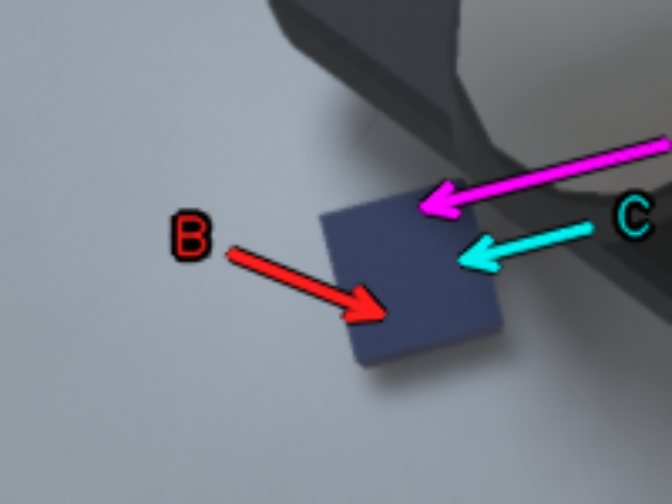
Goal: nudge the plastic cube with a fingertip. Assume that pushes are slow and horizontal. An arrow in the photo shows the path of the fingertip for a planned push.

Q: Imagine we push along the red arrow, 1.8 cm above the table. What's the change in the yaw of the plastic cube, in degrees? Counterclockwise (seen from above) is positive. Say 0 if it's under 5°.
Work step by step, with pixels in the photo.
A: The push goes from [232, 254] to [378, 313].
In the photo, it goes mostly right.
The center of mass is at [413, 276].
The push's line passes below the center of mass.
Pushing right, below the center of mass, turns it counterclockwise.
Answer: 35
